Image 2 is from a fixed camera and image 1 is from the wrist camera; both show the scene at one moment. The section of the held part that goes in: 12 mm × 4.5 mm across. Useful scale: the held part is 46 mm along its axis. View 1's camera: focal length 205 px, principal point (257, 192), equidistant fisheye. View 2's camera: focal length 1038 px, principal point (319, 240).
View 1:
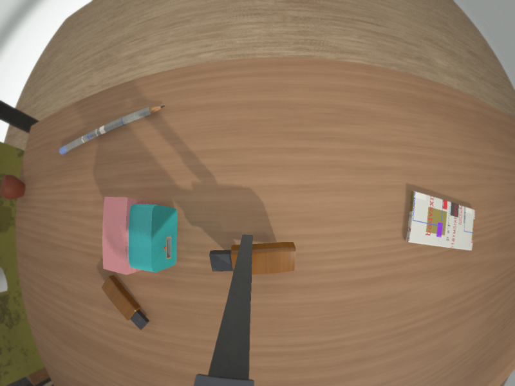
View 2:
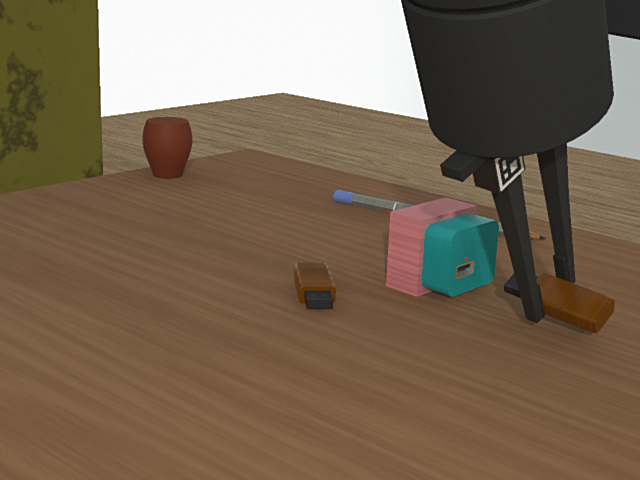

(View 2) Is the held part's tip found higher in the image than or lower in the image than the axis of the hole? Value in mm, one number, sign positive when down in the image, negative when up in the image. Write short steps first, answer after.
Tip at (510, 280), hole at (465, 269)
Gap along the axis ≈ 28.9 mm
Pushed straight in, it lands at (459, 264)
Its miss has a component of 3.7 px up in the image
Scale that way ≈ 2.12 px/mm
Offset = 3.7 / 2.12 = 1.7 mm
Final answer: -1.7
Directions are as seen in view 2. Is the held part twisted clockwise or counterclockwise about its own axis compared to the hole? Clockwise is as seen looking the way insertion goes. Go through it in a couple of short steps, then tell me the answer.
Across its tip, its midline runs from (503, 288) to (517, 271)
Matched to the hole, that would run from (503, 283) to (517, 277)
So it's rolled about 27° counterclockwise
Final answer: counterclockwise
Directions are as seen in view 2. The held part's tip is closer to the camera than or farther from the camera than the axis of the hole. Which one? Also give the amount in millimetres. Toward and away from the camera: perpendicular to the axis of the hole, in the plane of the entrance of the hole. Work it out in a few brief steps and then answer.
View 2: tip at (510, 280), hole at (465, 269)
View 1: tip at (211, 261), hole at (168, 247)
Let g be the gap along the axis, d the offset away from view 2's camera, and s the offset downward in view 2
s ≈ -1.7 mm
In view 2 it looks 20.8 mm out along the axis: 0.84 g + 0.55 d = 20.8
In view 1 it looks 5.5 mm across the axis (down is positive): -0.97 d + 0.24 s = 5.5
Solving: g = 28.7 mm, d = -6.1 mm
Final answer: closer, 6.1 mm
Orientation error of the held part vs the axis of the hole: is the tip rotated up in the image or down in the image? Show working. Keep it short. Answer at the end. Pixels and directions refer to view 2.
Tip at (510, 280)
30 mm back along its center line: (570, 303)
If it were straight, that would be at (568, 298)
The difference has a component of 4.2 px down in the image
At about 2.31 px/mm, that's 4.2 / 2.31 = 1.8 mm
Its rear end leans asin(1.8 / 30) = 3° that way, so its tip points up in the image
Final answer: up
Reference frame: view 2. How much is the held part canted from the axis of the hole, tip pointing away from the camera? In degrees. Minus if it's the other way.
-6
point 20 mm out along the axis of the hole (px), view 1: (198, 250)
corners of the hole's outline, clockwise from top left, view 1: (167, 237), (170, 237), (170, 257), (166, 258)
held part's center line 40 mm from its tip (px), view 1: (282, 257)
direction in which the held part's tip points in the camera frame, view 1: [-1.00, 0.05, -0.05]
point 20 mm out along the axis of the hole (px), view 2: (500, 280)
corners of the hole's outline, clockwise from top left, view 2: (457, 267), (473, 262), (472, 272), (456, 277)
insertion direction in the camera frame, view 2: [-0.71, -0.23, 0.66]
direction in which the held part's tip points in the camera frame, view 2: [-0.76, -0.31, 0.58]
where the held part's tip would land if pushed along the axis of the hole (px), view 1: (165, 256)
